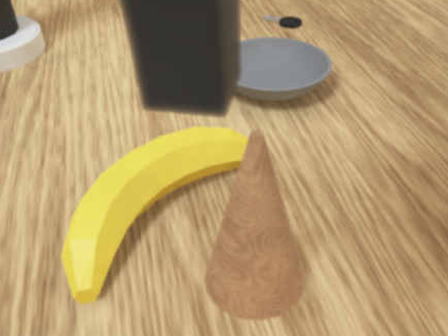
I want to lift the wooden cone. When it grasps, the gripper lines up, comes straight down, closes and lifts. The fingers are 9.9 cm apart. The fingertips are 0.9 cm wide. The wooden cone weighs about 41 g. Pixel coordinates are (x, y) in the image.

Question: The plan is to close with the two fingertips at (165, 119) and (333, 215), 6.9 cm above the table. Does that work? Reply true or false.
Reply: true
